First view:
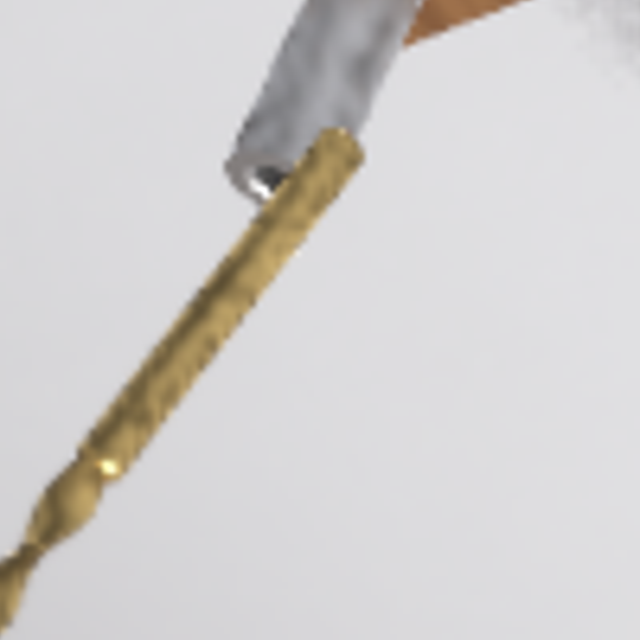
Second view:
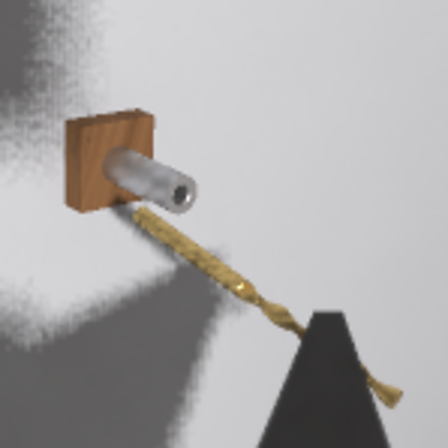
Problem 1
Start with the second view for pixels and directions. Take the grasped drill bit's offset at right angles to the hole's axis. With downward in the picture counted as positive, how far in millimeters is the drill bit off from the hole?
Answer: +6.3 mm
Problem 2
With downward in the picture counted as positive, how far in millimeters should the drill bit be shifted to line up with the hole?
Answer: -6.3 mm
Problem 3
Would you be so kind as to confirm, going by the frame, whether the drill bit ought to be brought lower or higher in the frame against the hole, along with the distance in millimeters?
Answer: Higher, 6.3 mm
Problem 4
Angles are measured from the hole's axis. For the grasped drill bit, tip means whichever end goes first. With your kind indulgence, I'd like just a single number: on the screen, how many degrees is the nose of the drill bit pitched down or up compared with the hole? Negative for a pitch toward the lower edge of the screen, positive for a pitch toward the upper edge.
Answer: +7°
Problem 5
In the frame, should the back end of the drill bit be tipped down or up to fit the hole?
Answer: up
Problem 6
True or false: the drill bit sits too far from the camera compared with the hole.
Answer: False
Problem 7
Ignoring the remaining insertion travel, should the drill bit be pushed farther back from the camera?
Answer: Yes.
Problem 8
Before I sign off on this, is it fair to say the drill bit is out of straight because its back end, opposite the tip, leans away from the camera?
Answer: Yes
